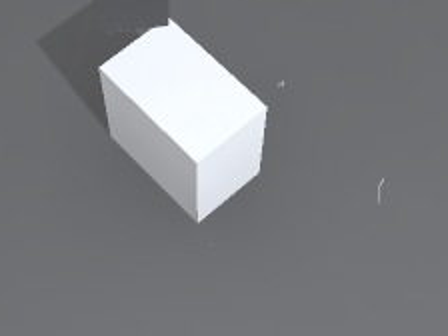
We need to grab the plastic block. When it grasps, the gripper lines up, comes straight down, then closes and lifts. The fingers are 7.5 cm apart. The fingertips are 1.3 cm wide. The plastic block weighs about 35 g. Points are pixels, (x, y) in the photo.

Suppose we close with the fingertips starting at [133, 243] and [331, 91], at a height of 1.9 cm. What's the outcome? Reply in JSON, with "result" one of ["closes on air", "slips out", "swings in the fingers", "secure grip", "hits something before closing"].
{"result": "secure grip"}
